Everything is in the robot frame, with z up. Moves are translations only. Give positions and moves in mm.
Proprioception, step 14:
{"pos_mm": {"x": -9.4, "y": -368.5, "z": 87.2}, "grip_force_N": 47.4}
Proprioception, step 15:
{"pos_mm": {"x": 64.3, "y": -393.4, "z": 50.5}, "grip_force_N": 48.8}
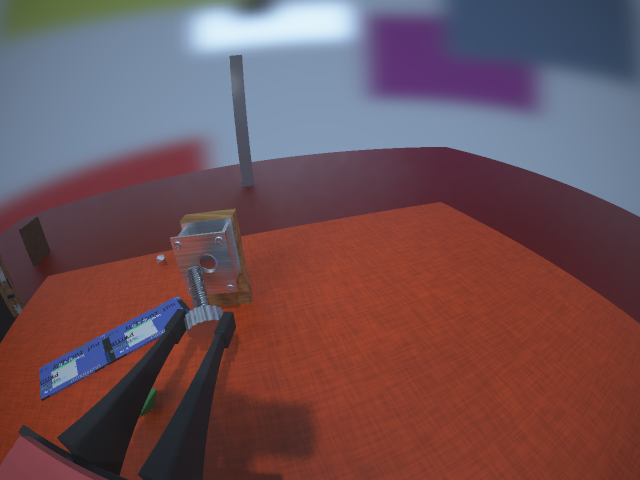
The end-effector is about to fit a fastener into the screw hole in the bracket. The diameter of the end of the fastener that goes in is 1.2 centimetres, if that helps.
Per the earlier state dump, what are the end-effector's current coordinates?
{"x": 64.3, "y": -393.4, "z": 50.5}
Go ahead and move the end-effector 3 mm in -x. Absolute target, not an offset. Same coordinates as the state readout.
{"x": 61.3, "y": -393.4, "z": 50.5}
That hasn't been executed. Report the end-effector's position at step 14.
{"x": -9.4, "y": -368.5, "z": 87.2}
